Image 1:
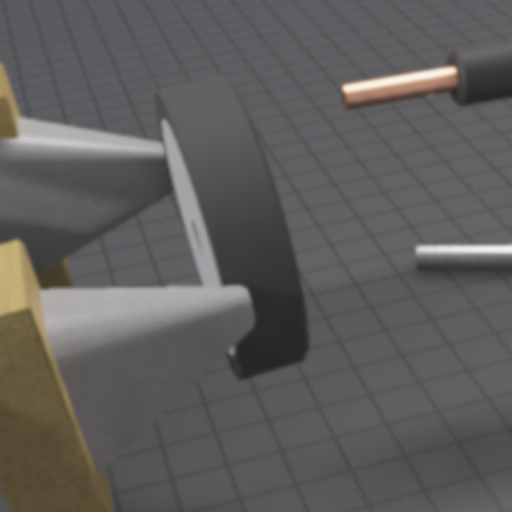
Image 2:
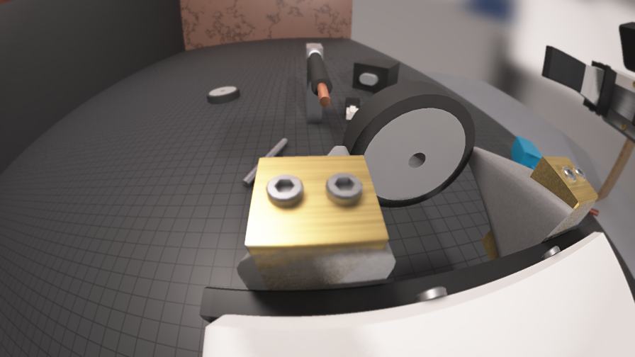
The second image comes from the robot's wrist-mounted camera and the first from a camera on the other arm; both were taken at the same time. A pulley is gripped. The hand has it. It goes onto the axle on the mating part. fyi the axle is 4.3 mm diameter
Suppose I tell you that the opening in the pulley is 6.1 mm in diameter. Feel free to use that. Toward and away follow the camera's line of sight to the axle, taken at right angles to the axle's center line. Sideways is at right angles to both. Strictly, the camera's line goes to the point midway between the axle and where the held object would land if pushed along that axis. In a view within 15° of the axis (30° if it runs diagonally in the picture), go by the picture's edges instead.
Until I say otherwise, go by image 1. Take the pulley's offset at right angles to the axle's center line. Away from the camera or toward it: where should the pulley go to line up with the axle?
Away from it
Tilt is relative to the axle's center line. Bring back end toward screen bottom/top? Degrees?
Toward screen top, 5°
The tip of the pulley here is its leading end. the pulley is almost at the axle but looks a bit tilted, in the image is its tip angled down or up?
its tip is angled up.
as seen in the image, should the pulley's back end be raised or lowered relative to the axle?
it should be raised.
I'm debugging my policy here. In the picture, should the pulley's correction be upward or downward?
Upward
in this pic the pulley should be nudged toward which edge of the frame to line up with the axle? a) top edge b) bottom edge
a
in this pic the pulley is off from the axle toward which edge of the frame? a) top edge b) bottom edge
b
